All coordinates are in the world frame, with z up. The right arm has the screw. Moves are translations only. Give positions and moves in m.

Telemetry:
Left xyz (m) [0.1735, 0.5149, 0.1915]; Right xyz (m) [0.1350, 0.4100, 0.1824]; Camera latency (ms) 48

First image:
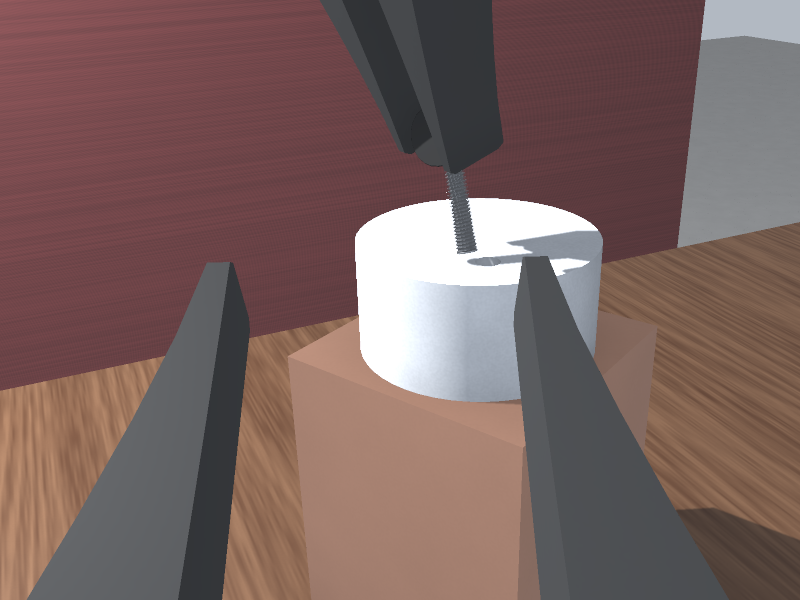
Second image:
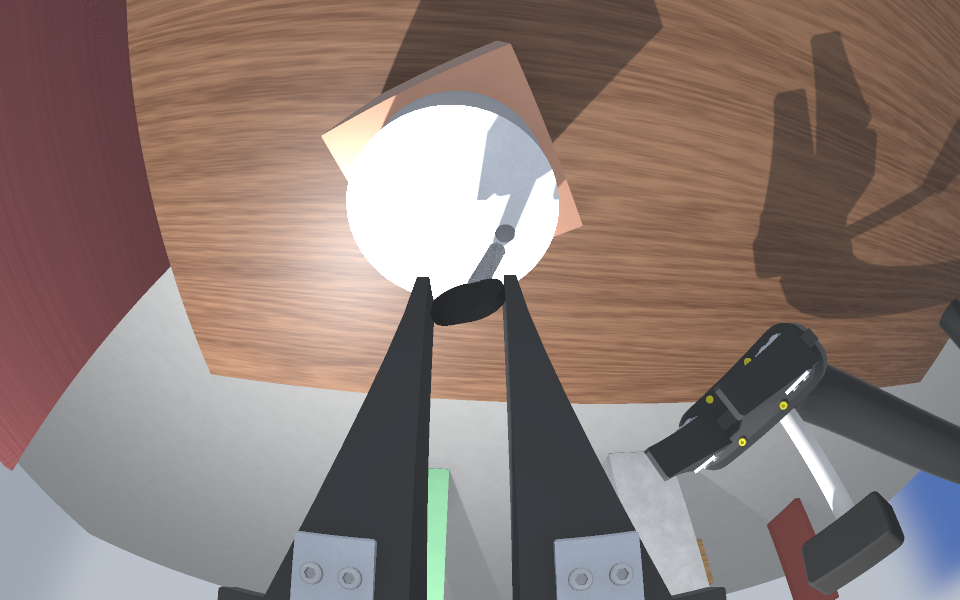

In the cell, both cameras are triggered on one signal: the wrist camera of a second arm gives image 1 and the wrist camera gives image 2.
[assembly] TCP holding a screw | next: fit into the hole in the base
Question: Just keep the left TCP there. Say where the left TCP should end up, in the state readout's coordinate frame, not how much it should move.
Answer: [0.1735, 0.5149, 0.1915]

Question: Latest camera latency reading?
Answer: 48 ms

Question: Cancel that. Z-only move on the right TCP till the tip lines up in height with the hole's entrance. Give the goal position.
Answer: [0.1350, 0.4100, 0.1796]
